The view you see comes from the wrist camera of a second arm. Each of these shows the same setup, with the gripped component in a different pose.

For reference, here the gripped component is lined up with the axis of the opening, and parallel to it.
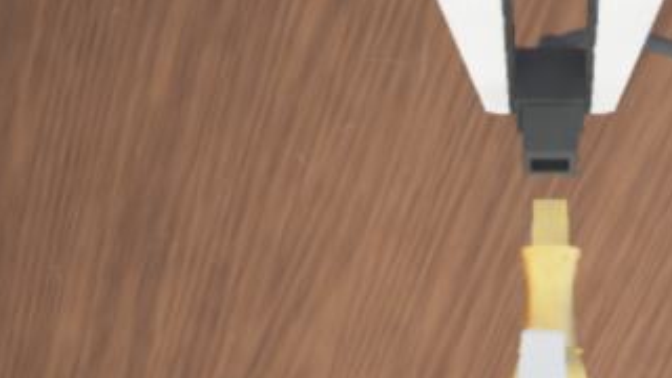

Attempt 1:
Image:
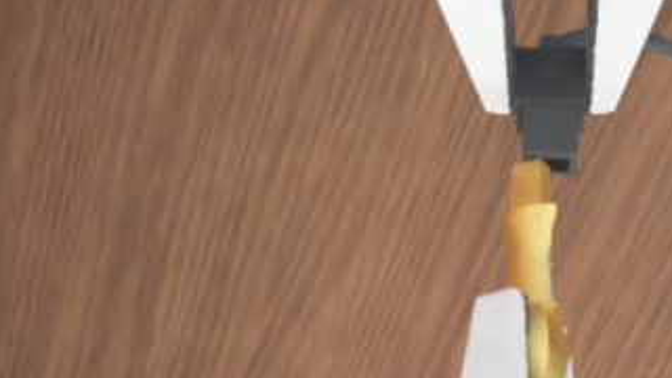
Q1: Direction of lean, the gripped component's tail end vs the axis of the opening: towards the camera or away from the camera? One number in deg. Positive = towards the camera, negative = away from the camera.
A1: -2
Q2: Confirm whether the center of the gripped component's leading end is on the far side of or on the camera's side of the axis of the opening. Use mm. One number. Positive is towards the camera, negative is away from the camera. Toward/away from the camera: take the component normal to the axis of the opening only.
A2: 1
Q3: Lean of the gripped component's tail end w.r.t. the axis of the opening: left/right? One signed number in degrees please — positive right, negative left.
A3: 0
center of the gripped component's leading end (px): (531, 165)
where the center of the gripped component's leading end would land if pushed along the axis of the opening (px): (531, 163)

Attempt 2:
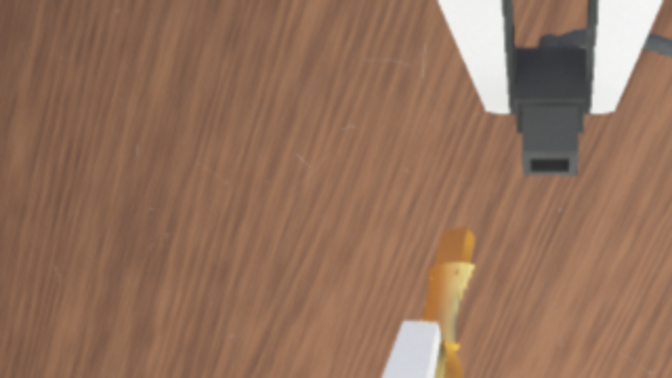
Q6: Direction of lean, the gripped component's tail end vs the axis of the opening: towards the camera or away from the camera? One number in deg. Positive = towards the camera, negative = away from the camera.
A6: 9
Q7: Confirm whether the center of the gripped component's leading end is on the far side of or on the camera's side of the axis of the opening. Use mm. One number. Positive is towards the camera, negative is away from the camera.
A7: -28
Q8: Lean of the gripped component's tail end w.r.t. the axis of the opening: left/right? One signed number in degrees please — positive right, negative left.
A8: -7
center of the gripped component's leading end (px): (459, 232)
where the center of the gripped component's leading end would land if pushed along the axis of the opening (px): (459, 230)

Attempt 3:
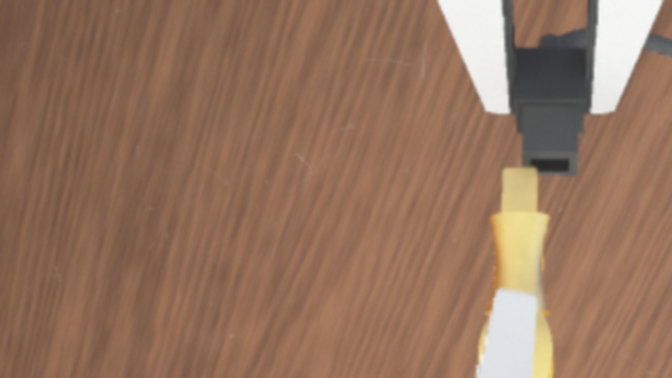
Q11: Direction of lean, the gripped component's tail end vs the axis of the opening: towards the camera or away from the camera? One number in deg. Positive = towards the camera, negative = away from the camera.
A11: 0
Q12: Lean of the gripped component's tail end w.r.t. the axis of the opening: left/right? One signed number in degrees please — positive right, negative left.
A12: 0
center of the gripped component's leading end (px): (520, 172)
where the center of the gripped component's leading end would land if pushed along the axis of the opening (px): (520, 165)

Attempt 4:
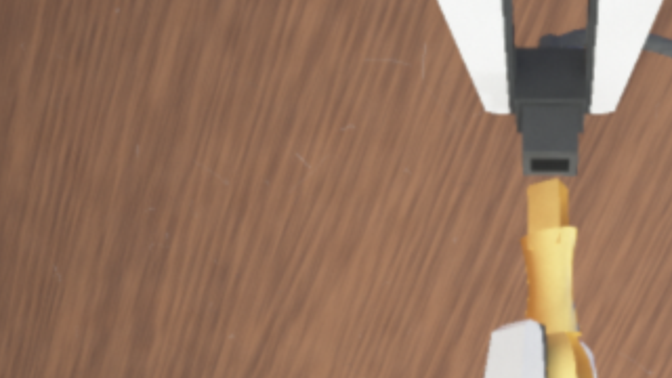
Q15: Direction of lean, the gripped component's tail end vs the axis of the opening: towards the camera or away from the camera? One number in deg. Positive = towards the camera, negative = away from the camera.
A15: -4
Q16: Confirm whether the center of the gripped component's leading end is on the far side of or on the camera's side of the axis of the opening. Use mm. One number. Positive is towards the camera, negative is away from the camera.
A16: 4
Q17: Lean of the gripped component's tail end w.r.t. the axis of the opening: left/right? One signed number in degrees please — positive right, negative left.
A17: 1
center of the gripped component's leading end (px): (547, 185)
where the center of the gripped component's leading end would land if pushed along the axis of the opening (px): (547, 154)

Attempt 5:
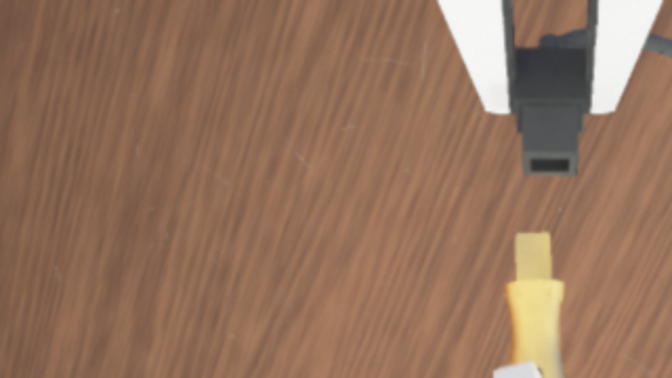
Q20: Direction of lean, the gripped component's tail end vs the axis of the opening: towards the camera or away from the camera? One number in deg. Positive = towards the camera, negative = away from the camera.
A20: 1
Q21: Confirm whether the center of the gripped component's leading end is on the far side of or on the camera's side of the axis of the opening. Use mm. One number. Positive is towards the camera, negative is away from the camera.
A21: -3
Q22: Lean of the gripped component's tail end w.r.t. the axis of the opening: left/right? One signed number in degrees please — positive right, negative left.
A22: 2
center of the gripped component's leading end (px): (533, 237)
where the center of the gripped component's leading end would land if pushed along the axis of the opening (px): (533, 172)

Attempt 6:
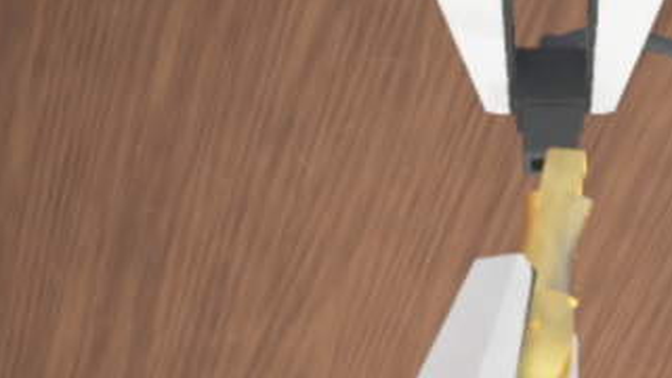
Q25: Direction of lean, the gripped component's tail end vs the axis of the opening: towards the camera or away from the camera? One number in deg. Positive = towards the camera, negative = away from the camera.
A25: 11
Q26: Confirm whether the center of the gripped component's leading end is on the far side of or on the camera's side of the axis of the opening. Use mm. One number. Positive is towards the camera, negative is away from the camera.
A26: 18
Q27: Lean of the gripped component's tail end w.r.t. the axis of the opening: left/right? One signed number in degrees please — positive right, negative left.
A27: -9
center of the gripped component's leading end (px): (567, 156)
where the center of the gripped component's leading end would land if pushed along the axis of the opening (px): (567, 109)

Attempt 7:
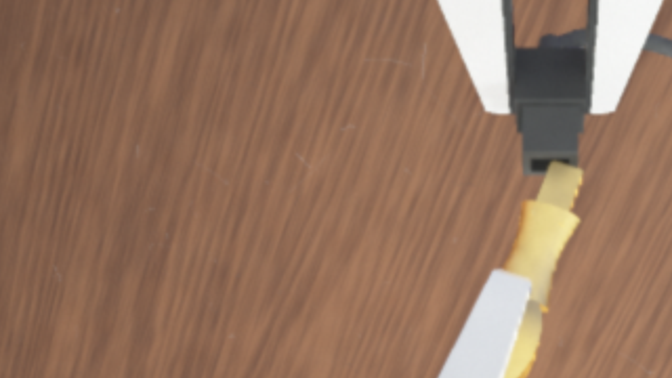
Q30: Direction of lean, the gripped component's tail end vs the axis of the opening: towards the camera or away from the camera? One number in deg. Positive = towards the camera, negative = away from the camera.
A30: 3
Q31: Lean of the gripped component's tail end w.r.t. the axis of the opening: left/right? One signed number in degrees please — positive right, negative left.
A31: -18
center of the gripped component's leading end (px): (567, 169)
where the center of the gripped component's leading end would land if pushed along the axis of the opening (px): (567, 165)
